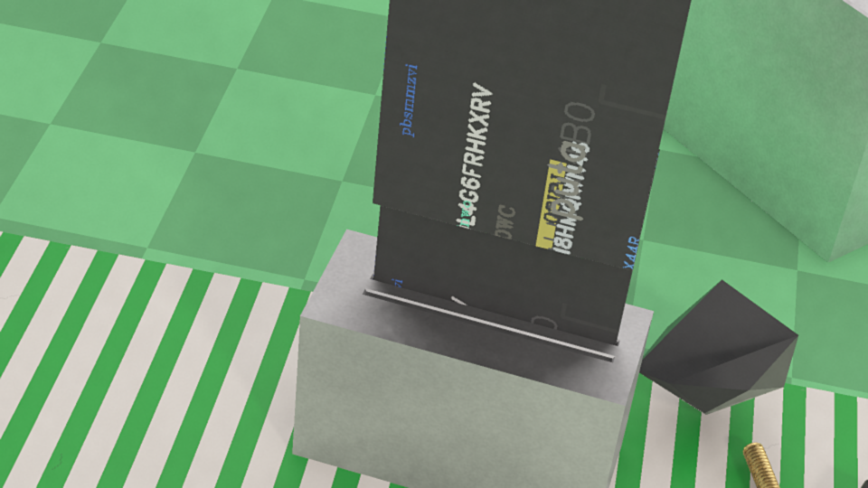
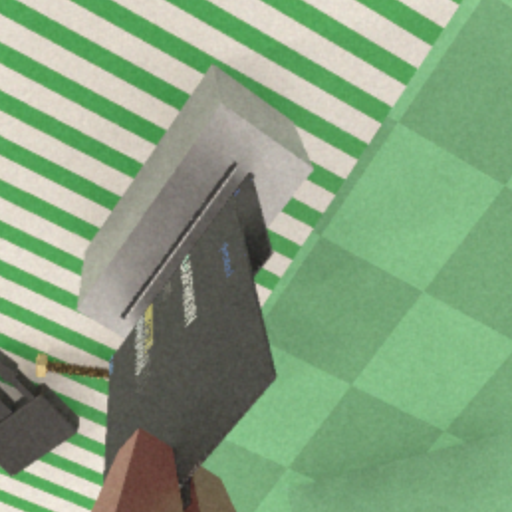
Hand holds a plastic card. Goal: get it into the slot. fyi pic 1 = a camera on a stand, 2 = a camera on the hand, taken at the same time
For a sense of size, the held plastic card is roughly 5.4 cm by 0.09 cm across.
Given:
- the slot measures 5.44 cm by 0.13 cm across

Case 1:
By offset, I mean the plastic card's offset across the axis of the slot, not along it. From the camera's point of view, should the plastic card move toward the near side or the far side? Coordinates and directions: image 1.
Toward the far side.

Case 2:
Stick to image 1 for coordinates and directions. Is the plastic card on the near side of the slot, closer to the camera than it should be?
Yes

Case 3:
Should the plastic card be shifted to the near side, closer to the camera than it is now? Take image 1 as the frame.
No

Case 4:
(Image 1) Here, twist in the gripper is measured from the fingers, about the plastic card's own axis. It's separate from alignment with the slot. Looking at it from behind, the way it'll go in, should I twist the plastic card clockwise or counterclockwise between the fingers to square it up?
clockwise
